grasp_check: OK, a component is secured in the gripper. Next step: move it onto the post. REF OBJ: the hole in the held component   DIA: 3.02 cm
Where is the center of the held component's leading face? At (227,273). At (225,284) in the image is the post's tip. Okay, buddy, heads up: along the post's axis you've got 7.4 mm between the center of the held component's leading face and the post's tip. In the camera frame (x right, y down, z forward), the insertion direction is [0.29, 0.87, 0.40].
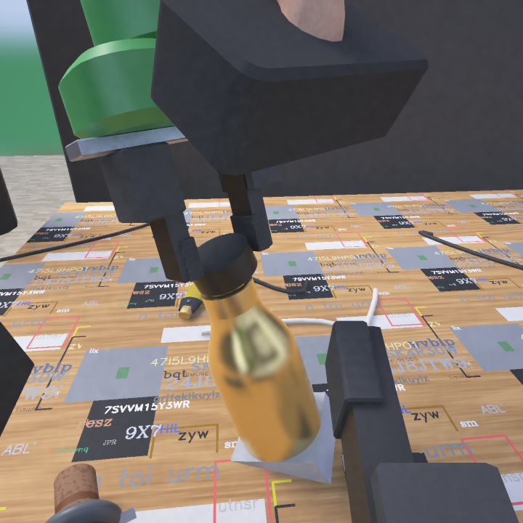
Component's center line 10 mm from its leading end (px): (218,258)
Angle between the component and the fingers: 19°
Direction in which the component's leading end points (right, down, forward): [0.35, 0.78, 0.52]
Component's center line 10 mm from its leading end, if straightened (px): (220,256)
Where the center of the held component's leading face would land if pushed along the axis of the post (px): (231,285)
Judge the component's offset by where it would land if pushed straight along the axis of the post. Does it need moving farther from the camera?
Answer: Yes.
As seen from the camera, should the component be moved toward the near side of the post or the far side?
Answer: far
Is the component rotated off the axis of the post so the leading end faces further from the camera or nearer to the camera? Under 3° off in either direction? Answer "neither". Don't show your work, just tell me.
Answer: Further
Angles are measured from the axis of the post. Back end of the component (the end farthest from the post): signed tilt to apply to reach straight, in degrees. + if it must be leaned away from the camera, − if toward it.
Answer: 7°
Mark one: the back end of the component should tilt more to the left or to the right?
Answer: right
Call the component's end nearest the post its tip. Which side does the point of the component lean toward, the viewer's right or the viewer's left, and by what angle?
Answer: The viewer's right, 6°
